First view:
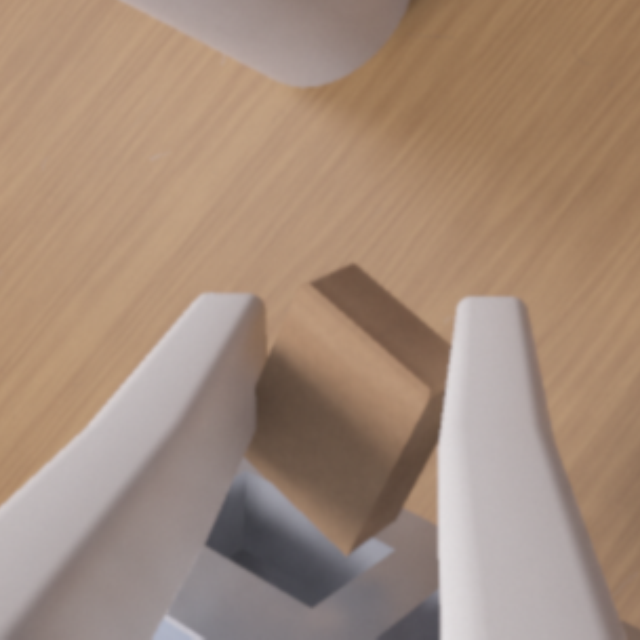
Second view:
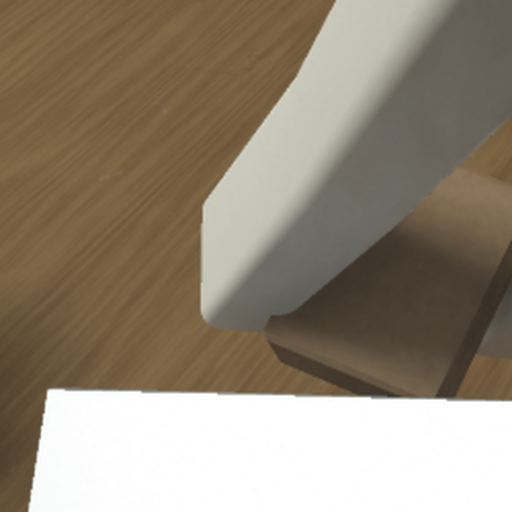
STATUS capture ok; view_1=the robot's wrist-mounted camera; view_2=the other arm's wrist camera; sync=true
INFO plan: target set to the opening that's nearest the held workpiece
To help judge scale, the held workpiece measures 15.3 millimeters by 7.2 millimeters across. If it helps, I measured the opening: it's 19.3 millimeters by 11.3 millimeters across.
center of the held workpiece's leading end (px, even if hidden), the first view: (311, 485)
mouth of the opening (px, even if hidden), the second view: (312, 441)
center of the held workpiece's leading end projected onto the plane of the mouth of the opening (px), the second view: (344, 447)
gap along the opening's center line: 5 mm
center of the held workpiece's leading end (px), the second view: (351, 384)
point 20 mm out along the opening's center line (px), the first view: (288, 340)
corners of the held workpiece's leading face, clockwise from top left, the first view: (235, 448), (281, 422), (387, 522), (344, 553)
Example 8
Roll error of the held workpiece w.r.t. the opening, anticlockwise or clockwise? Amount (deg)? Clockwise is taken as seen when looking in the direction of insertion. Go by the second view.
anticlockwise, 2.2°
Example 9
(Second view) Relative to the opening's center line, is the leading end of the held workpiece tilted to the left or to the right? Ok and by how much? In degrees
left, 20.6°
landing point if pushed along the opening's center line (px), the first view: (308, 536)
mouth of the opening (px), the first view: (276, 534)
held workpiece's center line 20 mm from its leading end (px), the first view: (389, 326)
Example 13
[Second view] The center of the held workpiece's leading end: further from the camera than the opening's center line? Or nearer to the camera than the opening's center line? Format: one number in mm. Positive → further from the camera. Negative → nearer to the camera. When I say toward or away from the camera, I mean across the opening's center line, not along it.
1
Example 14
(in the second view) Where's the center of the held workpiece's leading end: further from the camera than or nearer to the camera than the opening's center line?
further
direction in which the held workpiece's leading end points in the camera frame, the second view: [-0.39, 0.86, -0.33]
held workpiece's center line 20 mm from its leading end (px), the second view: (454, 179)
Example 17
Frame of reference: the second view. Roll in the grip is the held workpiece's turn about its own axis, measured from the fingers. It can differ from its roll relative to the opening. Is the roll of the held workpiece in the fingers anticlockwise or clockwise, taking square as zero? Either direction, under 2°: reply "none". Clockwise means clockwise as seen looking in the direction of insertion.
clockwise
